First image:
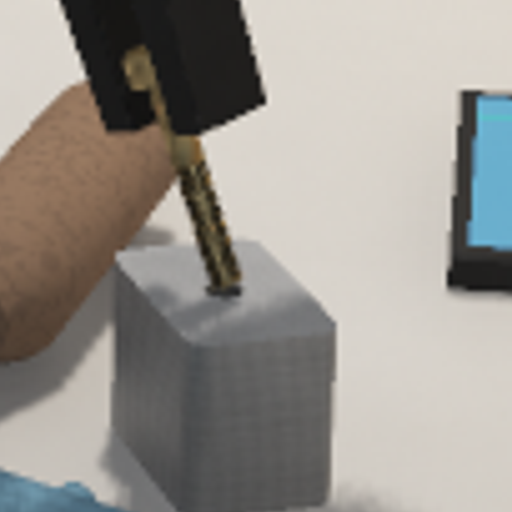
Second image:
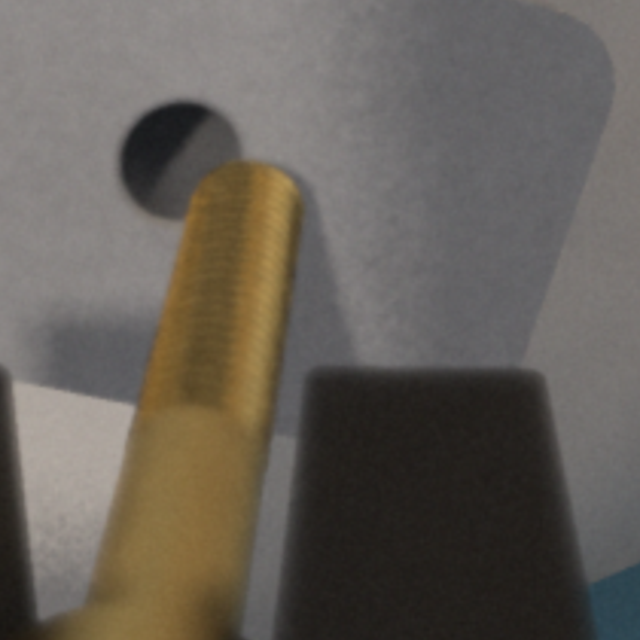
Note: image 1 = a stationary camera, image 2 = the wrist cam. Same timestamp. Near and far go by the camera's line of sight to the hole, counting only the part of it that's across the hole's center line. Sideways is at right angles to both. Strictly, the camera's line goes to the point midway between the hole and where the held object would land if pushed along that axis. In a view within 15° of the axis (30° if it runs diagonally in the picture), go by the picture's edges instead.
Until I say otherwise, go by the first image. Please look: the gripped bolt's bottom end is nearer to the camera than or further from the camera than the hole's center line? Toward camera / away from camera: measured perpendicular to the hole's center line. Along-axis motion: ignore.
nearer
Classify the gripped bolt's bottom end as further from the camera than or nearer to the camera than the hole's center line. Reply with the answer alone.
nearer
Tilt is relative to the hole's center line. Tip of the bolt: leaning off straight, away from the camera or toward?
Toward
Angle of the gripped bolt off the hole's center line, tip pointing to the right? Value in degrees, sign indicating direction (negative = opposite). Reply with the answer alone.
18.5
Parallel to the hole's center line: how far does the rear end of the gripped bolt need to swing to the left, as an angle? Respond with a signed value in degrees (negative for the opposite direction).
-18.5
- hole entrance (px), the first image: [223, 289]
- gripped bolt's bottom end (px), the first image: [226, 283]
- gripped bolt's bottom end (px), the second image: [248, 207]
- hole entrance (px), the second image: [182, 164]
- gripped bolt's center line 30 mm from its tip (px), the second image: [169, 590]
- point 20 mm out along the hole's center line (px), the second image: [252, 293]
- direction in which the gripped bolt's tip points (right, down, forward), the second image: [0.02, -0.42, 0.91]
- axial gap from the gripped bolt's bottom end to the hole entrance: 3 mm
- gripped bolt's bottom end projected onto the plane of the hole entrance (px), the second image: [239, 192]
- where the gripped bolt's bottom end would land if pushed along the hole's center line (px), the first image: [226, 297]
